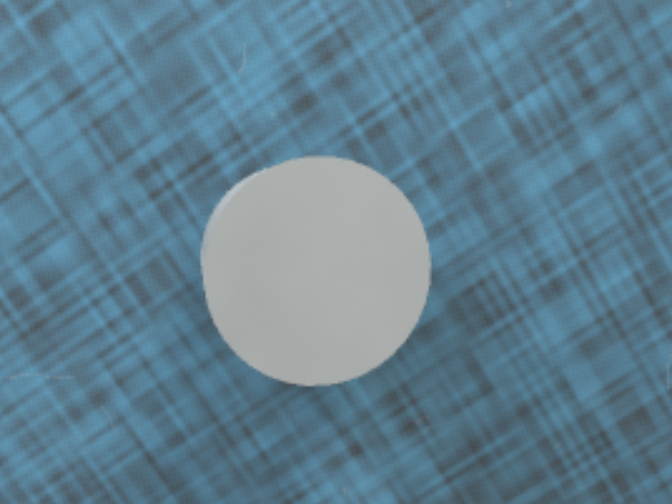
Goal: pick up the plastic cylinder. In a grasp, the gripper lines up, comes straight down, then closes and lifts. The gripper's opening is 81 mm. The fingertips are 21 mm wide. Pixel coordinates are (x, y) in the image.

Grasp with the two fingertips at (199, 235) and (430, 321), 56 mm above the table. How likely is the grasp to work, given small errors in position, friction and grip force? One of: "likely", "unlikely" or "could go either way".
likely
